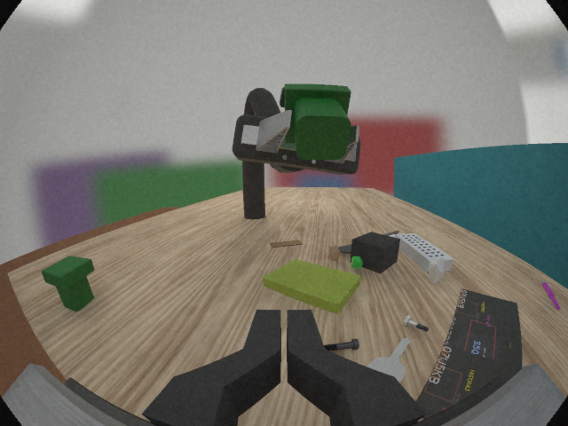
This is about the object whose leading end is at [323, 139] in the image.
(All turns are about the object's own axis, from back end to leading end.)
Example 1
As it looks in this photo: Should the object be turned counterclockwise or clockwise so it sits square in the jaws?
clockwise
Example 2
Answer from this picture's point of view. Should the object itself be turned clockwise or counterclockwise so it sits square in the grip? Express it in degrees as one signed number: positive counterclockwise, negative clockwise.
-11.9
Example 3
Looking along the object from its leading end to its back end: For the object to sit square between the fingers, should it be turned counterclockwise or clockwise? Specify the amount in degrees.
clockwise, 11.9°
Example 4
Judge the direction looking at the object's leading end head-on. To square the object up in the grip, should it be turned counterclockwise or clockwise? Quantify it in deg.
clockwise, 11.9°
